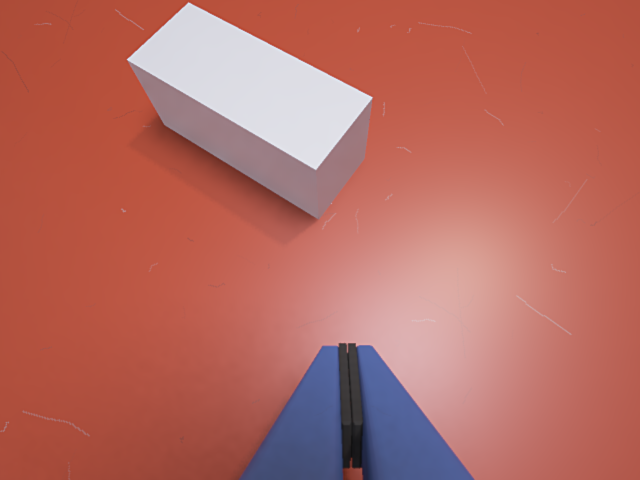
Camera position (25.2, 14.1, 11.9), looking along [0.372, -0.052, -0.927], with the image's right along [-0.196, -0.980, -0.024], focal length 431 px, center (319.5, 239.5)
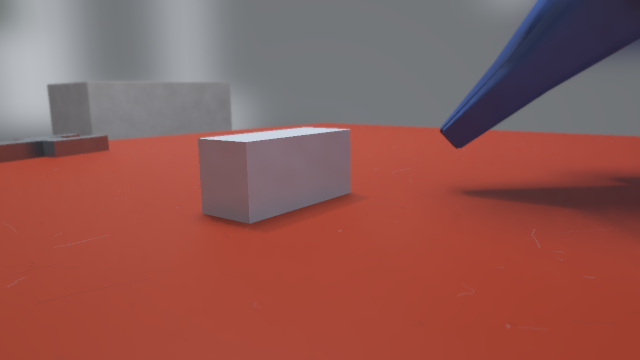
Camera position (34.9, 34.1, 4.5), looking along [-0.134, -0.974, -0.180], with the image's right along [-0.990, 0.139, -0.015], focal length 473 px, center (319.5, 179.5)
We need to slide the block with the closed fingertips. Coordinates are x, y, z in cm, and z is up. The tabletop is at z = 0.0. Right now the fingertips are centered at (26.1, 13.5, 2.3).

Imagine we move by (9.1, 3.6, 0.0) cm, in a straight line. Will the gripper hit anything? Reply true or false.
true

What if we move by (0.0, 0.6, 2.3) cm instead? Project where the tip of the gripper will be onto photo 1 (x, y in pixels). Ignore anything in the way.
(313, 352)
